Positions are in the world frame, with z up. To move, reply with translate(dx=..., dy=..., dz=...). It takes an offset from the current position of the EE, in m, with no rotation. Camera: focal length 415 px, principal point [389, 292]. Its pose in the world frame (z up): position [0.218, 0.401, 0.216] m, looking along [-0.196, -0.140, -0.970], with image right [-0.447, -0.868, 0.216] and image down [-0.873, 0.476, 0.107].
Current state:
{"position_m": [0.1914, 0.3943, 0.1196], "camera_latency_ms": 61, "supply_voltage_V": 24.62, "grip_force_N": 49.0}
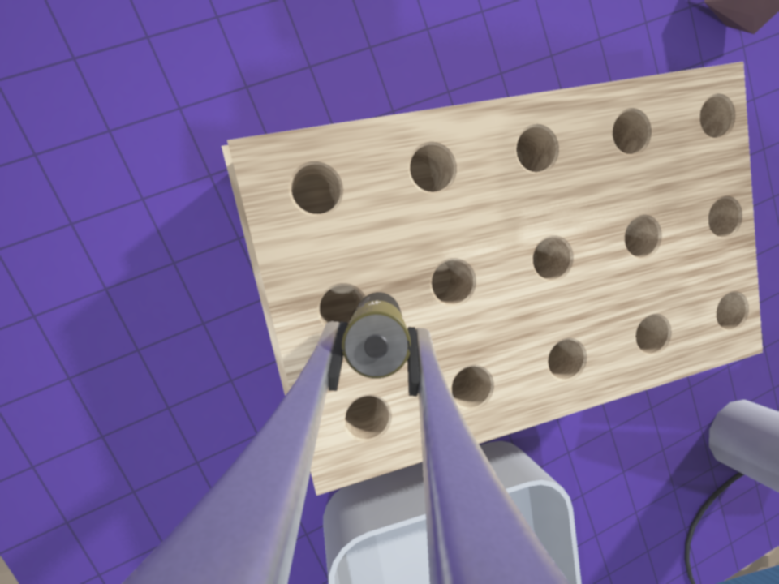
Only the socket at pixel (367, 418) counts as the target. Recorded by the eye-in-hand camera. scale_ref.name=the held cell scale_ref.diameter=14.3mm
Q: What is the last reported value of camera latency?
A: 61 ms
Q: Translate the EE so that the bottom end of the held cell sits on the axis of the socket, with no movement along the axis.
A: translate(dx=-0.0366, dy=0.0204, dz=0.0000)
